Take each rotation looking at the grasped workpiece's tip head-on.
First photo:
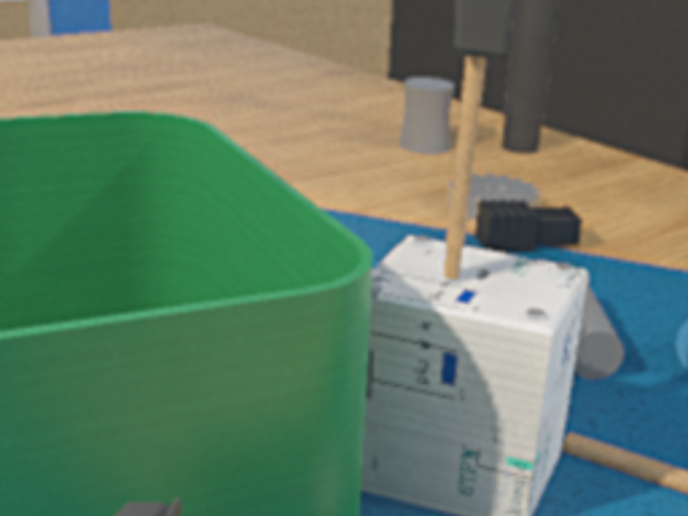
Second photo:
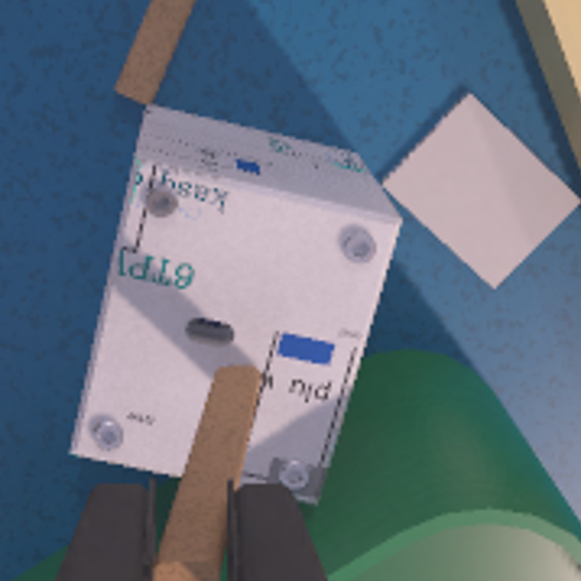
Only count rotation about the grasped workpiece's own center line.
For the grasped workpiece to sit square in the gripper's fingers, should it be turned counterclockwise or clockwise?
Counterclockwise
